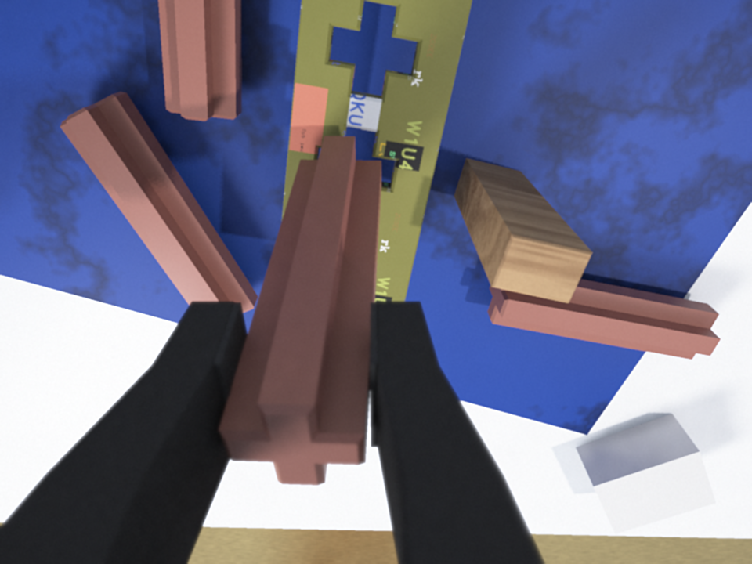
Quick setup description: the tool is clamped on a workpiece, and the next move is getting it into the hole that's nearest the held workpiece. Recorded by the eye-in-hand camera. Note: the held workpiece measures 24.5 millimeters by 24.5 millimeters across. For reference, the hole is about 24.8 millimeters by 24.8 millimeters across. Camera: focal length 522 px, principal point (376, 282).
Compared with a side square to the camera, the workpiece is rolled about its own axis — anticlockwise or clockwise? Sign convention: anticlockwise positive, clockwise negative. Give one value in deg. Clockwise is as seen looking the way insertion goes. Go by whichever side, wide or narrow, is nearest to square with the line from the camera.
+11
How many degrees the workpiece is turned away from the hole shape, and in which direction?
10° counterclockwise
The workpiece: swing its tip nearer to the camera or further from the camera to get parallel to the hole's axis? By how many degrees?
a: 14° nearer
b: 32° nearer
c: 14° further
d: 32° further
c
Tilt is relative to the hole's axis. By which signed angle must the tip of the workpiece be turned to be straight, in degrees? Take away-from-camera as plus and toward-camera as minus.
+14°
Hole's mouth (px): (355, 169)
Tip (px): (341, 171)
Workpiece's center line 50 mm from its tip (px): (323, 277)
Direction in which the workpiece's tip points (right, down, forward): [0.04, -0.66, 0.75]
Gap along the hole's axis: 4 mm
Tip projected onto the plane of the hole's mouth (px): (342, 168)
